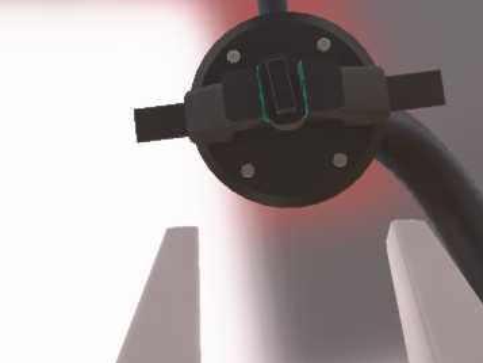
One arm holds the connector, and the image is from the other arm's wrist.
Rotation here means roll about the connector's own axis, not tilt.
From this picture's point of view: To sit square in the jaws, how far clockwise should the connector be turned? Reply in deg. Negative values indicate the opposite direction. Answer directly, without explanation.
5

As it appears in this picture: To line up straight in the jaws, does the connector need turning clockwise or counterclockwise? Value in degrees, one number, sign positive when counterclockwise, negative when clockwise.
-5

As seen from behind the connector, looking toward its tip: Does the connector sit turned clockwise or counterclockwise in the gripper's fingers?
Clockwise
